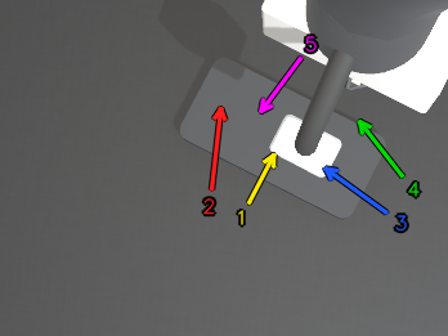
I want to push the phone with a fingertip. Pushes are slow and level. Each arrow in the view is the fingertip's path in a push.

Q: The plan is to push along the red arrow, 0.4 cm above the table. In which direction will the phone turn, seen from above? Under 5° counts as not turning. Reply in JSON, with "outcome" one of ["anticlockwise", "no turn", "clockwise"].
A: {"outcome": "clockwise"}
